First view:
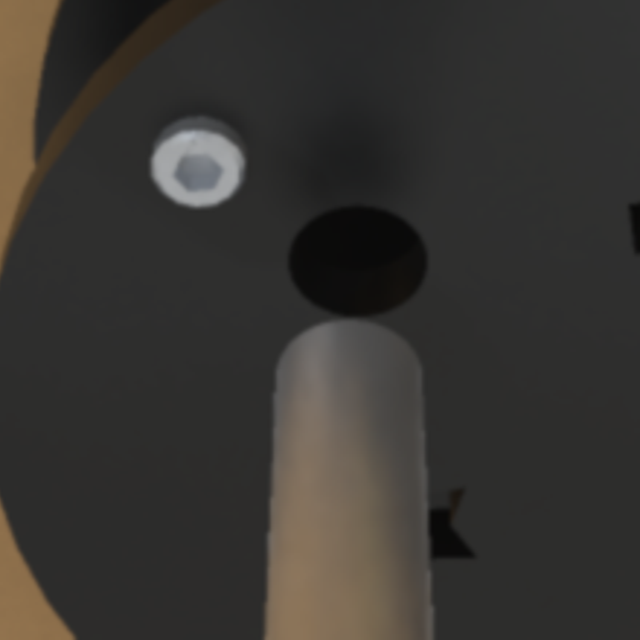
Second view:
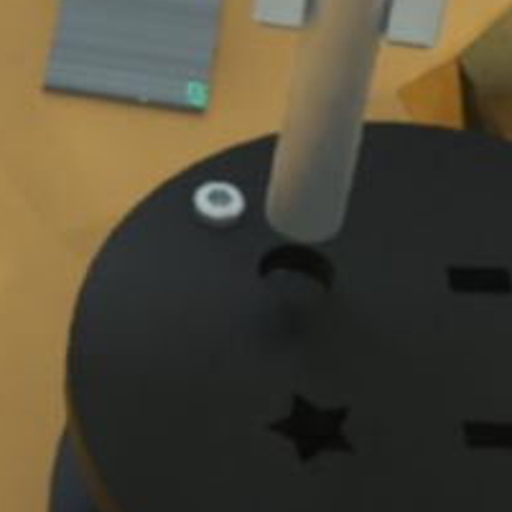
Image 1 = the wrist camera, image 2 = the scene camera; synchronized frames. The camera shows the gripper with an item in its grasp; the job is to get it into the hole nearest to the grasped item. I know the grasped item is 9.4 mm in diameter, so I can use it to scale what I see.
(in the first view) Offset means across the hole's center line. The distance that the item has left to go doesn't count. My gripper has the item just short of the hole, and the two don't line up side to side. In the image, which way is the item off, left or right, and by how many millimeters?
Left, 0.6 mm
